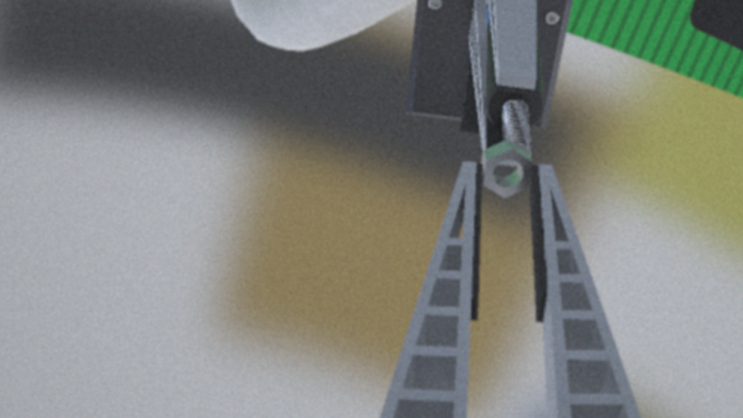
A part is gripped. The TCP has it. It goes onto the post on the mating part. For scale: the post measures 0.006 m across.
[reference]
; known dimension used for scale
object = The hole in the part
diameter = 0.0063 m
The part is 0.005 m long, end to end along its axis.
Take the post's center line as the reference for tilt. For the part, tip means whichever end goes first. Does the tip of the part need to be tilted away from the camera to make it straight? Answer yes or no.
no
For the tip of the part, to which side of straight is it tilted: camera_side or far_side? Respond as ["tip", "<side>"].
["tip", "far_side"]
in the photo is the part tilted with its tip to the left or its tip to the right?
left
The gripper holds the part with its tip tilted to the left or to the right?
The tip is tilted to the left.
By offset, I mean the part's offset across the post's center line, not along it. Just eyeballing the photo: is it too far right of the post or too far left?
It's too far left.
